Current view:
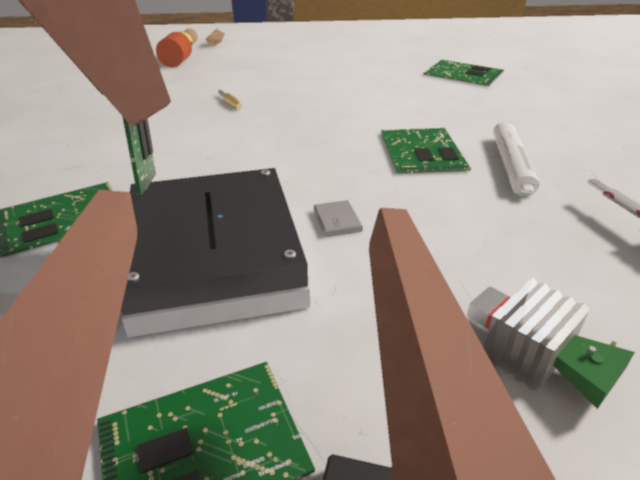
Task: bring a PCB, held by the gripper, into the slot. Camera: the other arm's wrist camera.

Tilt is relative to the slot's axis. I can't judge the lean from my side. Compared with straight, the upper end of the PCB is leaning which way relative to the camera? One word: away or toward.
away

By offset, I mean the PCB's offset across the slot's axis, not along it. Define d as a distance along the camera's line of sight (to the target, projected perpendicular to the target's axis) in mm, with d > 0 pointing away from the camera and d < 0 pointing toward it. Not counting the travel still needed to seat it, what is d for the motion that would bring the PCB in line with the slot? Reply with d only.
-7

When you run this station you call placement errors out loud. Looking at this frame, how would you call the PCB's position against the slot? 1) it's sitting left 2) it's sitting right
1

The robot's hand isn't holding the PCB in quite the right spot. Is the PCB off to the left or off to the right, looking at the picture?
It's off to the left.
